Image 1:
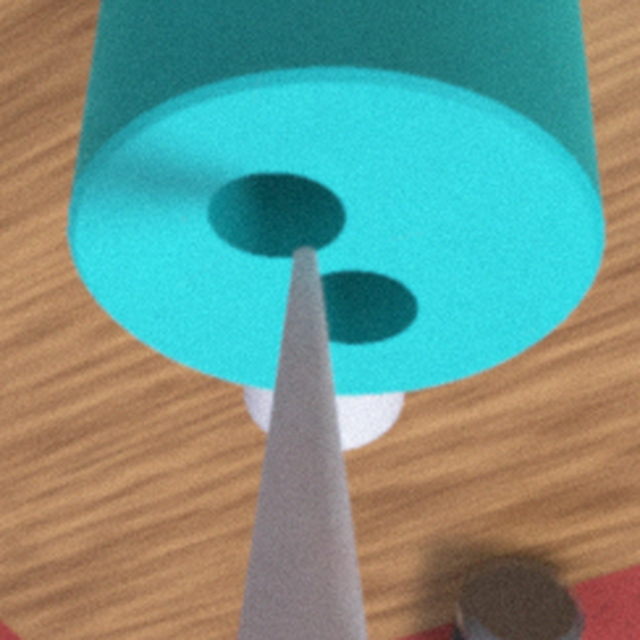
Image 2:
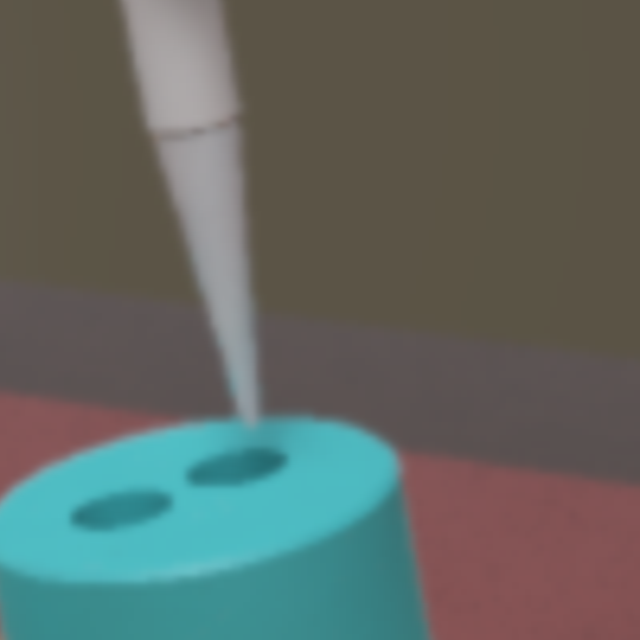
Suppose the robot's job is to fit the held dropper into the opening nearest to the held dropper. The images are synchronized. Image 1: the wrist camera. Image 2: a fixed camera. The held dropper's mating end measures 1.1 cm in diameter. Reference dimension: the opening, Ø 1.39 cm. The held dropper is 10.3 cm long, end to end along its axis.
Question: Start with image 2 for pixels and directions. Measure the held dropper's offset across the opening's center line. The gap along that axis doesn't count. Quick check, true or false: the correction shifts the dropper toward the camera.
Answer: False
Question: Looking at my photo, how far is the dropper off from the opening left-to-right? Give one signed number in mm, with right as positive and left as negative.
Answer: +3 mm
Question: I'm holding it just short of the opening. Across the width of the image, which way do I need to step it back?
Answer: To the left.
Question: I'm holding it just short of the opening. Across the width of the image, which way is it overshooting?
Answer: To the right.
